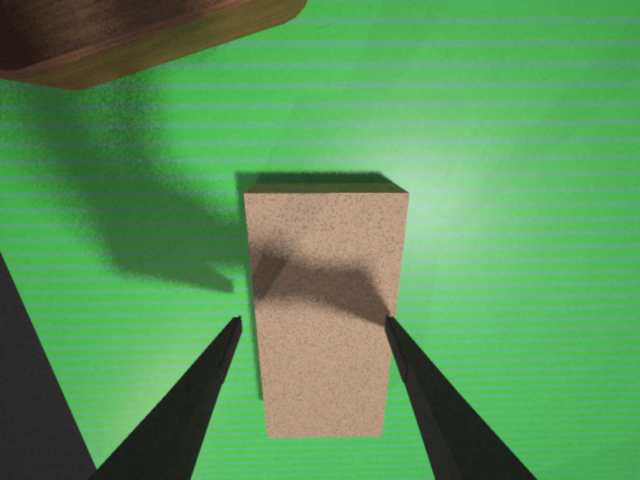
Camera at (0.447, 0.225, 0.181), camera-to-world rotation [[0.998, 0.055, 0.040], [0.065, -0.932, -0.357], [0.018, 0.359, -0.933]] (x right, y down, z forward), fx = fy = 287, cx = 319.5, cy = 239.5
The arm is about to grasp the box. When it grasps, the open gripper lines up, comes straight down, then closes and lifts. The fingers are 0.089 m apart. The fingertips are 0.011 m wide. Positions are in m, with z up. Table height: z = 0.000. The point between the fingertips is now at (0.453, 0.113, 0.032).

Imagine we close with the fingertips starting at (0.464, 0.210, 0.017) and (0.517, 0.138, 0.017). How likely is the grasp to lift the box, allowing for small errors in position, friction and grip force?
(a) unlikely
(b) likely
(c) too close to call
a
